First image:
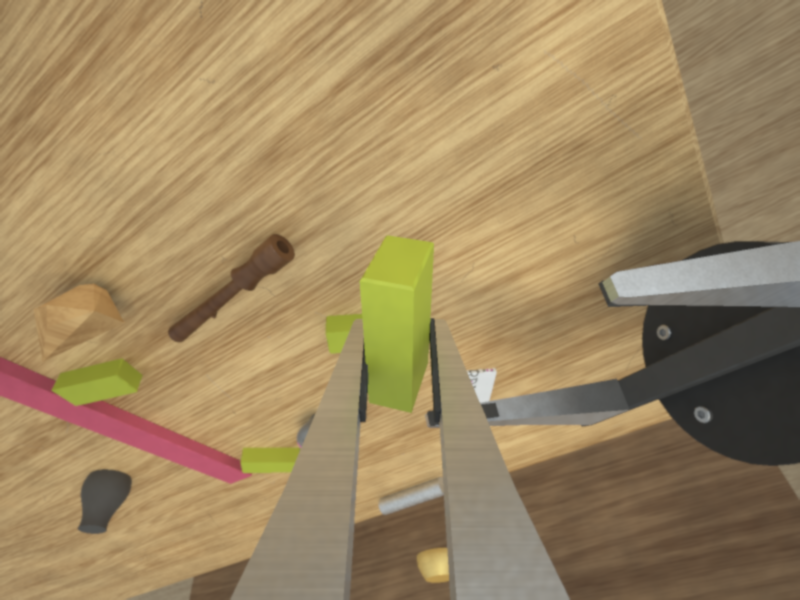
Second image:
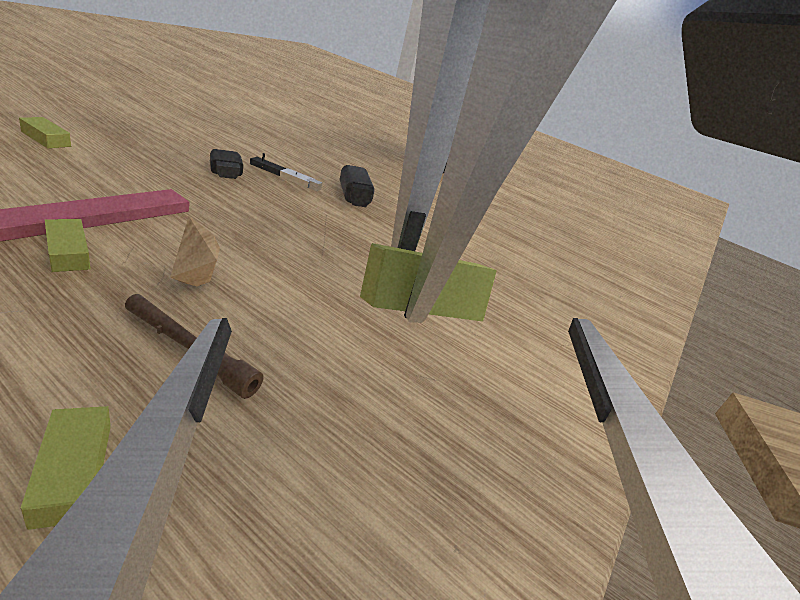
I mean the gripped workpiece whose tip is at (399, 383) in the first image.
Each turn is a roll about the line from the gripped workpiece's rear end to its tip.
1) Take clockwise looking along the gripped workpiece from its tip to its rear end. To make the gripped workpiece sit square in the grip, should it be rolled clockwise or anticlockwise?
clockwise

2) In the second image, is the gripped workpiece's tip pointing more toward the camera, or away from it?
toward
